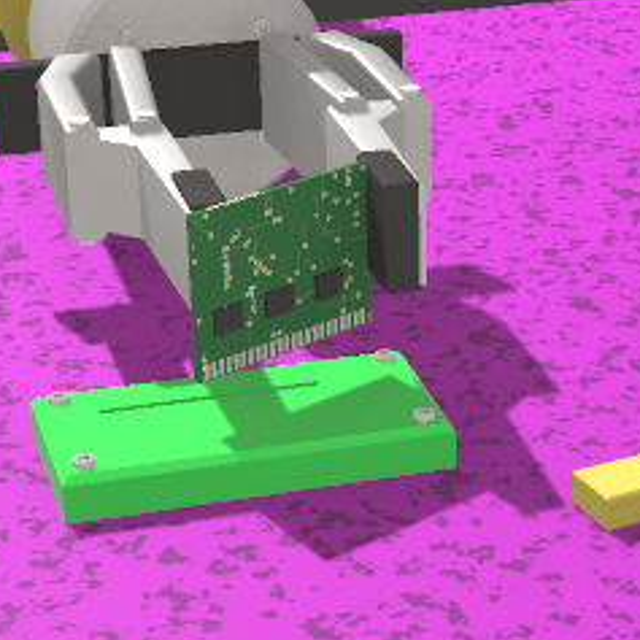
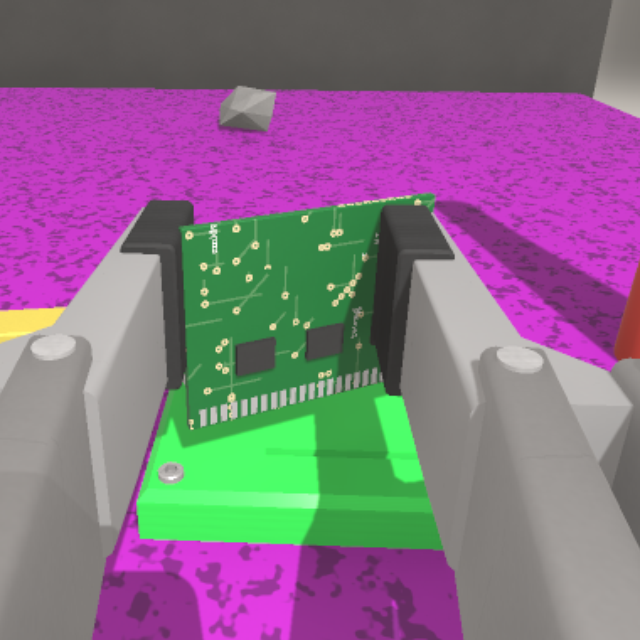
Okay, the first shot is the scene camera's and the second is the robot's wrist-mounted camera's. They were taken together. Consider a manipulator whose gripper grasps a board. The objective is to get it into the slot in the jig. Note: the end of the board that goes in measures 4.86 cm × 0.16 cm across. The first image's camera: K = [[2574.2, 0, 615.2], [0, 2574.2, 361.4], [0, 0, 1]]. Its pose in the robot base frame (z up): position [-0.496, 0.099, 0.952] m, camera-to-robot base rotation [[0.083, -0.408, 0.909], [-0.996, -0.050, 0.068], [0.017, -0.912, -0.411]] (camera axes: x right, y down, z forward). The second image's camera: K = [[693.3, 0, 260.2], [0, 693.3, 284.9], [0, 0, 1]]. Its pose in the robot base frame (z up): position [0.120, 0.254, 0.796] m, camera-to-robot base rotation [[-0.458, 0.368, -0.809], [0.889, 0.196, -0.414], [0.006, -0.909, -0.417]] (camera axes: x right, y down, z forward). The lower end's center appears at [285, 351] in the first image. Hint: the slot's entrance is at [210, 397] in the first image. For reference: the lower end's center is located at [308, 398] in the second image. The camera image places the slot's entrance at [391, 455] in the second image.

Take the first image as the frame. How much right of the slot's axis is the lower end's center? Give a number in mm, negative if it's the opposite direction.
16.8

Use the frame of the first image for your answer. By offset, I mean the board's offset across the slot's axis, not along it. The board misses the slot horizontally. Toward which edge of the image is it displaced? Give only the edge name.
right

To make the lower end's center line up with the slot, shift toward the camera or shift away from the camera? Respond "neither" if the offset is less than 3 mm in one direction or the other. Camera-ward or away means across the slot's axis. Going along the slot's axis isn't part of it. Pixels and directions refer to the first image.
neither

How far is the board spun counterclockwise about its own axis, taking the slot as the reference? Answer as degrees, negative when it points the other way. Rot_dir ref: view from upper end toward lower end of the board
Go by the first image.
26.1

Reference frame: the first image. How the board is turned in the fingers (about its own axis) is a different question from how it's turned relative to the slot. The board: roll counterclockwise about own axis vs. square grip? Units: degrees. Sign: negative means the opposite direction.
26.1
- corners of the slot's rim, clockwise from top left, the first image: [98, 410], [318, 381], [320, 384], [99, 414]
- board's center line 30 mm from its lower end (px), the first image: [280, 224]
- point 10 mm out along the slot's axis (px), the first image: [208, 356]
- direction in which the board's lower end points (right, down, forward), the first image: [-0.02, 0.91, 0.41]
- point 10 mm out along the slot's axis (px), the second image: [395, 412]
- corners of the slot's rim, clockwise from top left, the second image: [265, 447], [517, 455], [520, 463], [265, 455]
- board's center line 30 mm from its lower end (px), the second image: [314, 255]
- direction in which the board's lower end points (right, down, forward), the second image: [-0.01, 0.91, 0.42]
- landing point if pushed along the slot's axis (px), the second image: [306, 442]
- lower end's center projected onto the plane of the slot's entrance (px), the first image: [287, 393]
